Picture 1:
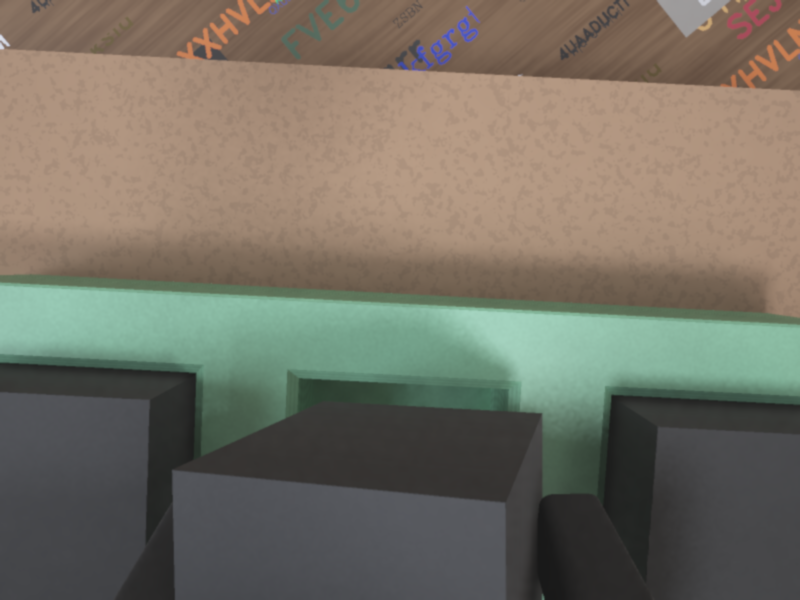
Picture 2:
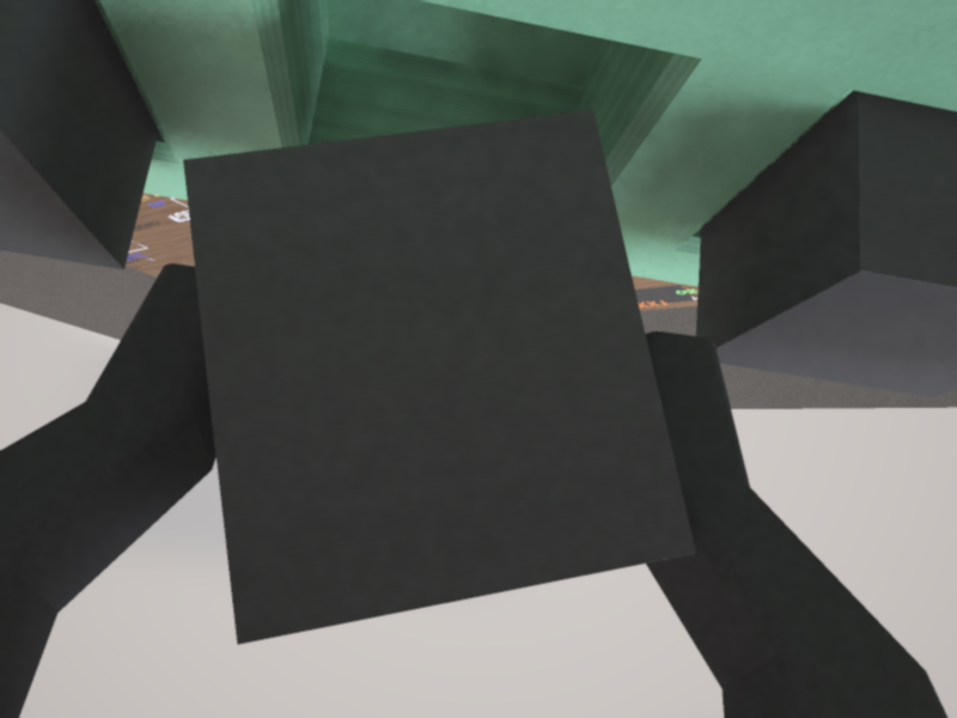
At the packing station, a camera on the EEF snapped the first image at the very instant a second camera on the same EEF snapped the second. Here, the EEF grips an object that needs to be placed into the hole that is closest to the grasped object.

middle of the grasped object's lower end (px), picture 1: [427, 518]
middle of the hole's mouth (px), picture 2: [454, 133]

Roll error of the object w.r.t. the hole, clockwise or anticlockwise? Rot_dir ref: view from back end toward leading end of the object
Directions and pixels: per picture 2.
anticlockwise

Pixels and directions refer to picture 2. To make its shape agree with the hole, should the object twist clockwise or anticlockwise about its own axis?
clockwise
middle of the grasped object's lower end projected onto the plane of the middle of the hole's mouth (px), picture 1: [425, 492]
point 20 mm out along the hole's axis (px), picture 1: [397, 534]
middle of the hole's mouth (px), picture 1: [398, 490]

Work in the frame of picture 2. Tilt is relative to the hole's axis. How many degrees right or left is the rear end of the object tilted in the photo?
17° right.
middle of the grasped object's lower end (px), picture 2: [398, 215]
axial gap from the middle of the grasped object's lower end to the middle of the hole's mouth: 12.4 mm

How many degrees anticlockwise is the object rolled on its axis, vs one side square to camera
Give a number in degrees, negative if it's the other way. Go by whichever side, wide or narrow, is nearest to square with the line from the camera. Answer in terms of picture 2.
-3
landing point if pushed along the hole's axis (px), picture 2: [412, 124]
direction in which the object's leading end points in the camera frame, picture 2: [-0.18, -0.96, 0.19]
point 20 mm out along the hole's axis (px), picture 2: [433, 281]

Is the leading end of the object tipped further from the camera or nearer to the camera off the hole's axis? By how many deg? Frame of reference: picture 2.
1° nearer
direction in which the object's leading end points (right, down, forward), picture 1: [0.30, -0.04, 0.95]

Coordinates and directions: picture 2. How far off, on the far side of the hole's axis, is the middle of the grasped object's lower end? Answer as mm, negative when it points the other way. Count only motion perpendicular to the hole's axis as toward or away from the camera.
-0.3
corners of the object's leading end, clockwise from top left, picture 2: [182, 159], [593, 109], [531, 250], [264, 288]

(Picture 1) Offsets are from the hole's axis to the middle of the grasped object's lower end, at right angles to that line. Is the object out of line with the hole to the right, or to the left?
right

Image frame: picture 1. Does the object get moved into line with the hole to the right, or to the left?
left

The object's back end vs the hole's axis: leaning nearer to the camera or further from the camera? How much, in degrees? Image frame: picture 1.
2° nearer

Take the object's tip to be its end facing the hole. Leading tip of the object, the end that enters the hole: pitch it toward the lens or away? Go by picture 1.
Toward the lens
